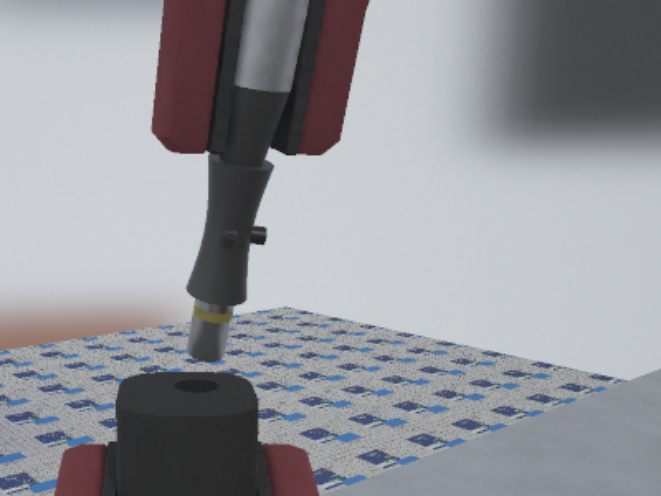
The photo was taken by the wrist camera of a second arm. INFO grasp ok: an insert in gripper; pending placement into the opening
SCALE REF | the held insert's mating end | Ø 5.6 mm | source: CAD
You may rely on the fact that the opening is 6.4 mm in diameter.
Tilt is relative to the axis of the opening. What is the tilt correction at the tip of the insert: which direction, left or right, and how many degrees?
Right, 9°
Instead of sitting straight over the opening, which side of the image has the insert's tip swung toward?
Left
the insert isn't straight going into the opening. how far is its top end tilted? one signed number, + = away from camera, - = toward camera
-14°
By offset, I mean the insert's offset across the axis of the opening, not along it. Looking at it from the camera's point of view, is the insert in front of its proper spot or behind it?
behind
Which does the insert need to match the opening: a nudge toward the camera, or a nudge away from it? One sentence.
It needs a nudge toward the camera.
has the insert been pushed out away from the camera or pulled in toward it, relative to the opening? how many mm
pushed out away from the camera, 2.9 mm
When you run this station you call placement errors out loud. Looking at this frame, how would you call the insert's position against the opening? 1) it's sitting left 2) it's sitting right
2
